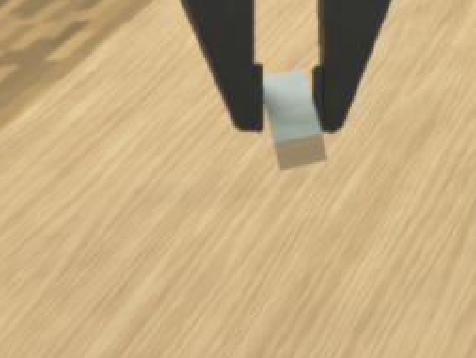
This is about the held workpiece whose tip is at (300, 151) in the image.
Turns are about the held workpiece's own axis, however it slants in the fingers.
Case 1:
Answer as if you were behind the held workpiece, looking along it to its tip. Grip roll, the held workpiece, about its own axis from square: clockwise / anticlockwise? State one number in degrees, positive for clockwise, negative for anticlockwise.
15
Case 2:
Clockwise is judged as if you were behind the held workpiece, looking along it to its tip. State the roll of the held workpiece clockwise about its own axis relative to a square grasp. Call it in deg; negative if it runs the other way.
15
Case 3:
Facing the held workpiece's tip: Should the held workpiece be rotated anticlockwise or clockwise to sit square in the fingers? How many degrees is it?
15° clockwise
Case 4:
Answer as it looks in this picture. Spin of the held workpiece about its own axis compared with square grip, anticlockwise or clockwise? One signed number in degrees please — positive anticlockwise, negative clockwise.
15
